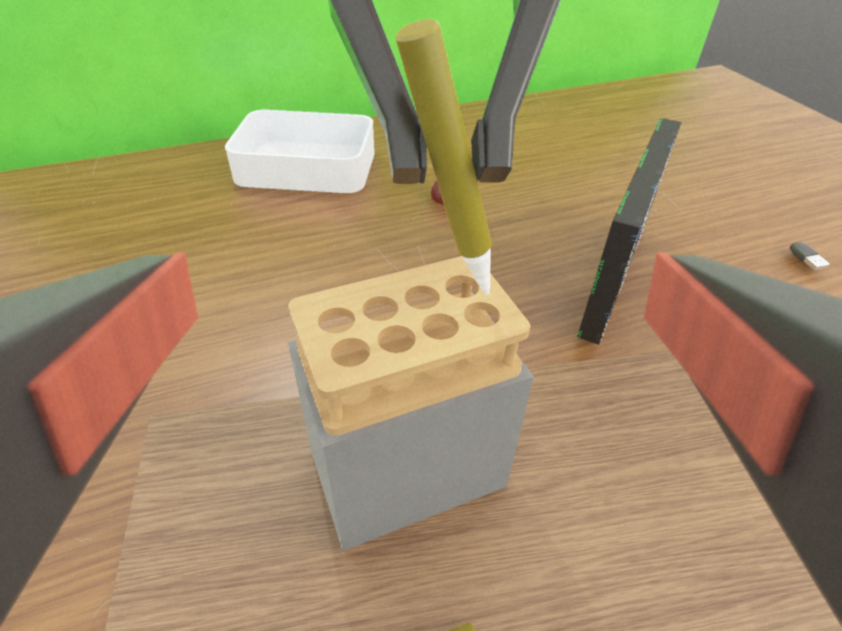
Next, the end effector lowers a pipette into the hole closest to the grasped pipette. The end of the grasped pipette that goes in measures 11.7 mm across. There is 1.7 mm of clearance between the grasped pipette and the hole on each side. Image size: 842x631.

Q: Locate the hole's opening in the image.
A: [481, 314]

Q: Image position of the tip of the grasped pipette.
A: [486, 292]

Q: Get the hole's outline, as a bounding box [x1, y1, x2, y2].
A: [463, 301, 500, 327]

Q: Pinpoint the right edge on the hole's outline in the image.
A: [500, 316]

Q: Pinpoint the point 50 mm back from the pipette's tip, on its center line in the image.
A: [458, 187]

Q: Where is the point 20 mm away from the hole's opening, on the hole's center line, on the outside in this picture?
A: [486, 277]

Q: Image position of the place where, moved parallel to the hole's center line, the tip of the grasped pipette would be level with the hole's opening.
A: [484, 310]

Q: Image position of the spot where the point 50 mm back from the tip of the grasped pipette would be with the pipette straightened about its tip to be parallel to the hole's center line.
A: [501, 182]

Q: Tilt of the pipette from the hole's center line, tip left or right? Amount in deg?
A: right, 16.3 degrees

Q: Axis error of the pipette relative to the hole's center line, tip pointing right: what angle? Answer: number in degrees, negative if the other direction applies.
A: 16.3

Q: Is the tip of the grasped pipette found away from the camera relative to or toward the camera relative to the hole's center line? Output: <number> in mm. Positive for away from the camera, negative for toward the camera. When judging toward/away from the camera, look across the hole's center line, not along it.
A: 3

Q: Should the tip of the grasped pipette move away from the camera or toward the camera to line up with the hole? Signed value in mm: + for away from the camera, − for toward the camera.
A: -3

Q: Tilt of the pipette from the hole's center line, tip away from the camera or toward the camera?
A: away
